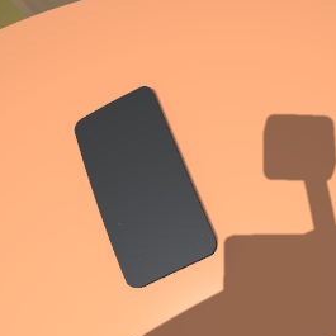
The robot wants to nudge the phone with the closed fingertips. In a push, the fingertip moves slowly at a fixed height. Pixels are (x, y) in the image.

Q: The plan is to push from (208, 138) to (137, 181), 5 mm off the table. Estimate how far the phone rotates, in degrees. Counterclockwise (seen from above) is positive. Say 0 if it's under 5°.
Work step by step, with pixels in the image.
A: In the image, it goes mostly left.
The center of mass is at (138, 180).
The push's line passes through the center of mass.
Pushing left, through the center of mass, slides it with almost no turn.
Answer: 0
